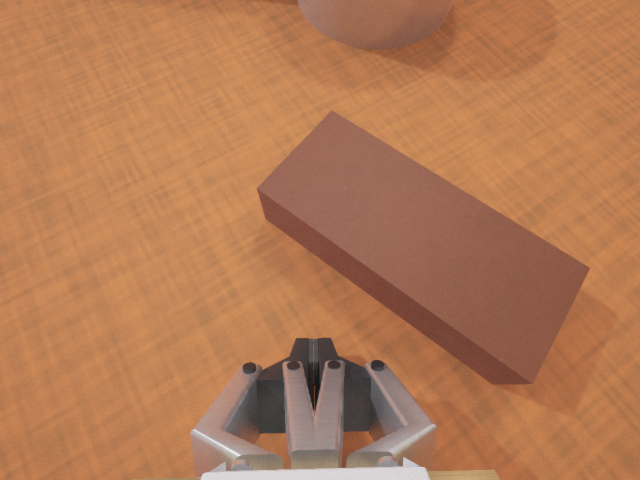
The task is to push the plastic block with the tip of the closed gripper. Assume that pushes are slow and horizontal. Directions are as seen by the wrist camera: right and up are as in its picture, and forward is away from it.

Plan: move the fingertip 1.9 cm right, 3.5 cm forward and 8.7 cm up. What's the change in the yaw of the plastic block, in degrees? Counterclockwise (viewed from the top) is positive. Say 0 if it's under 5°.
-32
